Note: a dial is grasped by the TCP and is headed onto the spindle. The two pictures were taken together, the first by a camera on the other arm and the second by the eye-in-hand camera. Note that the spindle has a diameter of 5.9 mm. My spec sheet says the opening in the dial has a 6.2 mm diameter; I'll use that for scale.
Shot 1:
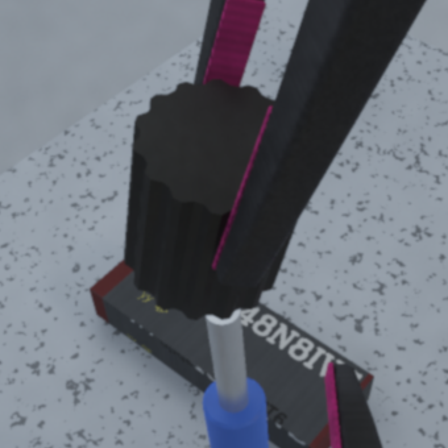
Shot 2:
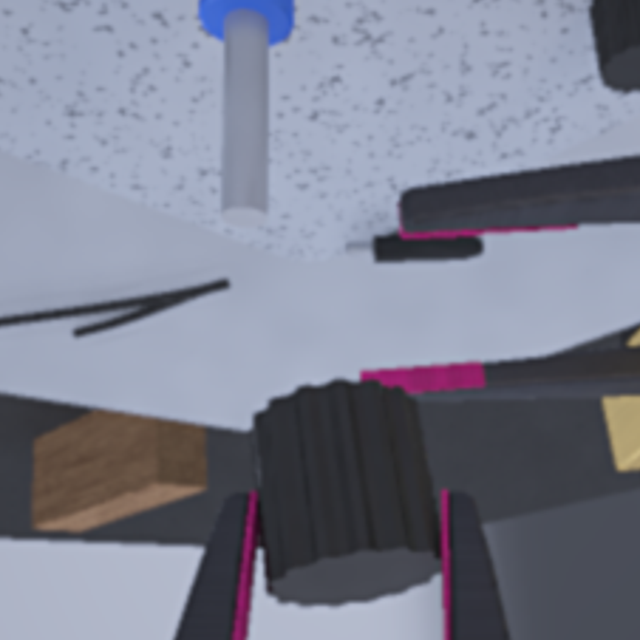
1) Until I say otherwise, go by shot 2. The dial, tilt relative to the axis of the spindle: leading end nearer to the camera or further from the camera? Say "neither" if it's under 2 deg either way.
further

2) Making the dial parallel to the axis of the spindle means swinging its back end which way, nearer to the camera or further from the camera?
further

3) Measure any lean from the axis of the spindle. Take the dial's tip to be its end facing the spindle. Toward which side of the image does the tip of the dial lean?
Left

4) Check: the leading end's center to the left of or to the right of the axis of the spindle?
right

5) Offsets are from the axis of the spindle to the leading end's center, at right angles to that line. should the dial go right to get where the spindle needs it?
no

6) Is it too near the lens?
No

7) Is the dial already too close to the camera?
No
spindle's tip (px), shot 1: (222, 310)
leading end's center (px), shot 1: (202, 254)
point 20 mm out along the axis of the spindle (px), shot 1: (212, 226)
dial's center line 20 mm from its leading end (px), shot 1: (225, 147)
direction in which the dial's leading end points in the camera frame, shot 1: [-0.16, 0.54, 0.82]
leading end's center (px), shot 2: (335, 419)
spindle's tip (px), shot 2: (244, 218)
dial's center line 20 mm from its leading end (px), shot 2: (357, 574)
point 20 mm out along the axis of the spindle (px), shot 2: (242, 369)
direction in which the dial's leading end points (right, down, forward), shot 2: [-0.18, -0.89, 0.42]
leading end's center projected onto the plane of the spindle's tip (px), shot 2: (332, 224)
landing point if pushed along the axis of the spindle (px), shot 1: (218, 365)
